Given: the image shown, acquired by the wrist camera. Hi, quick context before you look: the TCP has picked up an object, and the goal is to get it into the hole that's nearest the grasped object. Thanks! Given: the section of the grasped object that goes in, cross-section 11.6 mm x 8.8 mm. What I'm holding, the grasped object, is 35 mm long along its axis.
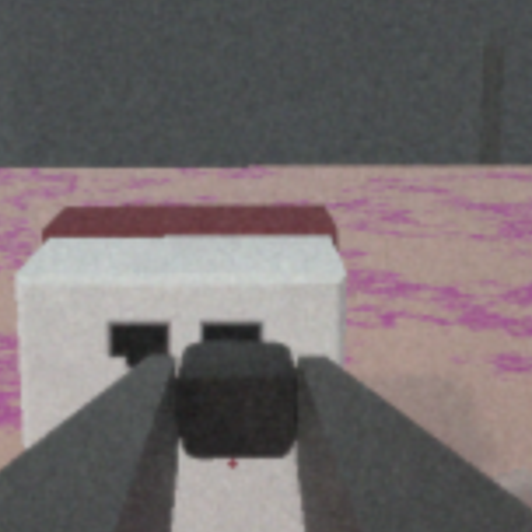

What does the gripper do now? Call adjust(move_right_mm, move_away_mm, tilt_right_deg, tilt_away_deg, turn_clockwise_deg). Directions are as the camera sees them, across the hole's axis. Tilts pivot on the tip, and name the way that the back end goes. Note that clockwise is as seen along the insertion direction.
adjust(-0.9, 3.9, 0, 2, 0)
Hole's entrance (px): [232, 339]
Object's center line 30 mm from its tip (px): [237, 409]
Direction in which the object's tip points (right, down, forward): [0.00, -0.19, 0.98]
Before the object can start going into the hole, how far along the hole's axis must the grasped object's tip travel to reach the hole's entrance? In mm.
Unclear from this far: roughly 19 to 43 mm. A closer look would help.
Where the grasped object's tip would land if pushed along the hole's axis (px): [236, 320]
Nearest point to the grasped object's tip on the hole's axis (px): [231, 379]
